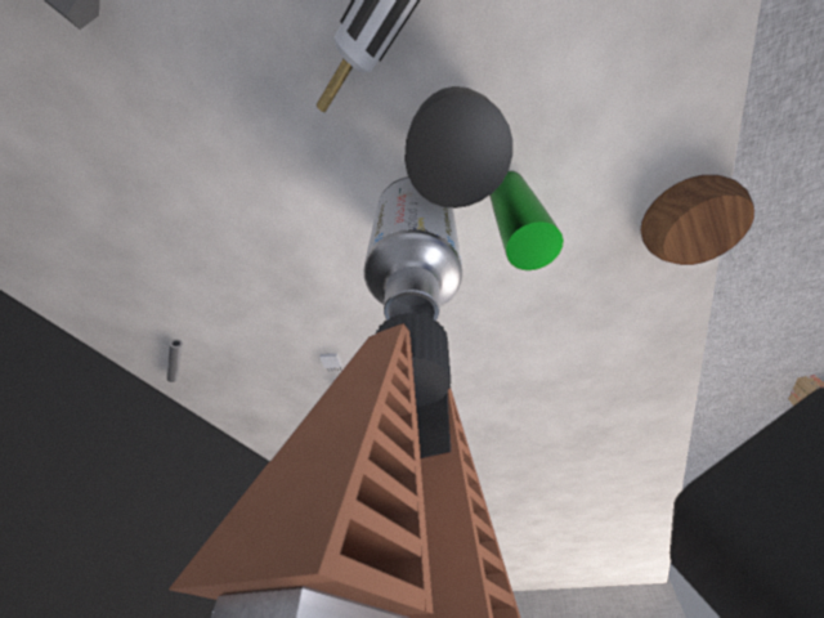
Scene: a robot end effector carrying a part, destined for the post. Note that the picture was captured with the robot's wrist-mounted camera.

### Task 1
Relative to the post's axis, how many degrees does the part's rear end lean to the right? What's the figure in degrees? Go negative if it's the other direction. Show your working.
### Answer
Leading end at (411, 339)
10 mm back along its center line: (410, 356)
If it were straight, that would be at (410, 356)
The difference has a component of 0.0 px to the right
At about 2.28 px/mm, that's 0.0 / 2.28 = 0.0 mm
Its rear end leans asin(0.0 / 10) = 0° that way
So: 0
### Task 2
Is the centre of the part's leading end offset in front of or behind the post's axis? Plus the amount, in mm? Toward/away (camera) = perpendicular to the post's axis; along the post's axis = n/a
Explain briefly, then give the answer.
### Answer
Leading end at (411, 339), post at (411, 312)
Gap along the axis ≈ 18.7 mm
Pushed straight on, it lands at (412, 312)
Its miss has a component of 0.2 px toward the viewer
Scale that way ≈ 1.48 px/mm
Offset = 0.2 / 1.48 = 0.1 mm
So: in front, 0.1 mm
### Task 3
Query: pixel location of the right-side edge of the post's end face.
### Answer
(438, 313)
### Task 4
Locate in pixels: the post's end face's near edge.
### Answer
(412, 291)
